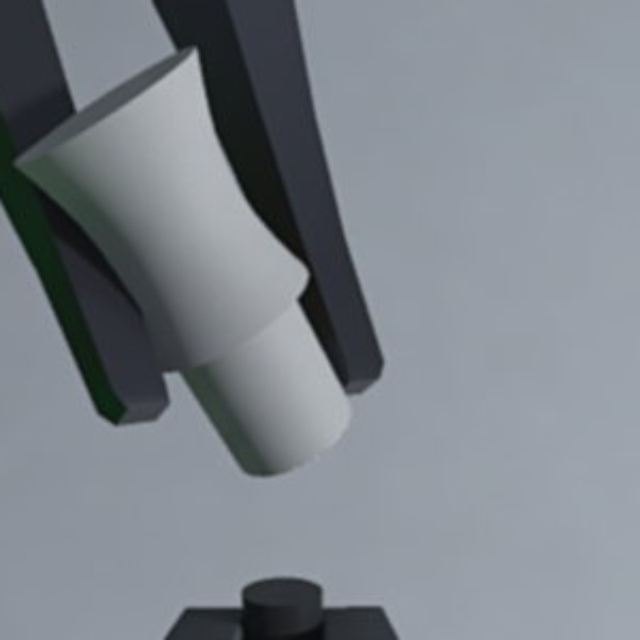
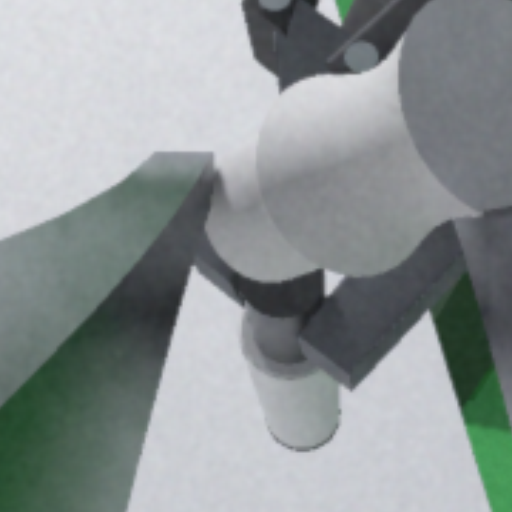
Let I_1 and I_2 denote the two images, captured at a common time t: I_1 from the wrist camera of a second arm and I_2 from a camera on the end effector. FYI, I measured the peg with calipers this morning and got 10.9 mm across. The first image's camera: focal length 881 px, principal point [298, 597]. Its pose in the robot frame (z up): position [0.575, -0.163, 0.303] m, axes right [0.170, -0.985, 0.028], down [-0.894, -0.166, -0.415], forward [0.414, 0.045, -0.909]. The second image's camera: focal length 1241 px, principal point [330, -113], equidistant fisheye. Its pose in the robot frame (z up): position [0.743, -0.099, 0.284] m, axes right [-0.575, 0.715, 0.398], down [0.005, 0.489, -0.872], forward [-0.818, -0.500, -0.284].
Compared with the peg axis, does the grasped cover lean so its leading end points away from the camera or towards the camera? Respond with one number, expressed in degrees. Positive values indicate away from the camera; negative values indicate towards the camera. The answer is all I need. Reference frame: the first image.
19

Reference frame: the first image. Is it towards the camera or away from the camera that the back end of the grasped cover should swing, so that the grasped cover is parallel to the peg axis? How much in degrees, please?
Away, 19 degrees

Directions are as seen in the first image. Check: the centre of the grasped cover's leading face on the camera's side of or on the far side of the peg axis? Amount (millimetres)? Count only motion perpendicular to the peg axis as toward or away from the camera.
Camera's side, 0.6 mm

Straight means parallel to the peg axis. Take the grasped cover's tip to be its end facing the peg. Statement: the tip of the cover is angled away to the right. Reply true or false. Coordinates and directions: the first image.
true

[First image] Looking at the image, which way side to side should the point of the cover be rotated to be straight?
Left

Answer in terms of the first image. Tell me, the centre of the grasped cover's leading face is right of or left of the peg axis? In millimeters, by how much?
Right, 1.9 mm

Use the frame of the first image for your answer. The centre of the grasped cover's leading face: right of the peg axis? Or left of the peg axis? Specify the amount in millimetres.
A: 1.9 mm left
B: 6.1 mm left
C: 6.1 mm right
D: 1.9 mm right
D
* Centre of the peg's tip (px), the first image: [282, 590]
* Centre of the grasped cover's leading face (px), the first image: [295, 437]
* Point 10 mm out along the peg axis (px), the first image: [280, 518]
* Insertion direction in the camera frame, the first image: [0.01, 0.93, 0.36]
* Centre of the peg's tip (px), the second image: [281, 276]
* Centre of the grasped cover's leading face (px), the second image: [263, 213]
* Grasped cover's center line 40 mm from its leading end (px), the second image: [491, 105]
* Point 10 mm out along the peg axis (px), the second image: [278, 254]
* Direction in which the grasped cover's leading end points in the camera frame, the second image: [-0.53, 0.43, 0.73]
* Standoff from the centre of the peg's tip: 20.5 mm
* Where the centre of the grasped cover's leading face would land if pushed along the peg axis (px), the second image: [272, 264]
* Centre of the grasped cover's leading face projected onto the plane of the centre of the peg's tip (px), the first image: [296, 592]
